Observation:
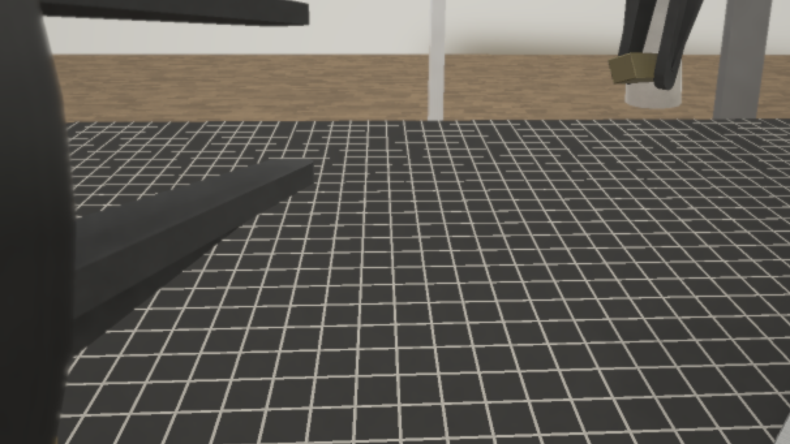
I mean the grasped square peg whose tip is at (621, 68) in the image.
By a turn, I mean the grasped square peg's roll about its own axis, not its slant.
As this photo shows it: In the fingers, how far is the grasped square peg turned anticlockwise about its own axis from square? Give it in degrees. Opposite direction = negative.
+22
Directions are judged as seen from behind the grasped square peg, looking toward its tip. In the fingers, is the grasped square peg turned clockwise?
Yes
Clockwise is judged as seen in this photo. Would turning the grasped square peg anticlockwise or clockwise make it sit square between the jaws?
Clockwise
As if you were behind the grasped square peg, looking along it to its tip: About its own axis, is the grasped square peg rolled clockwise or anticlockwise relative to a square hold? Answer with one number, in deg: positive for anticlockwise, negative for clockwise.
-22
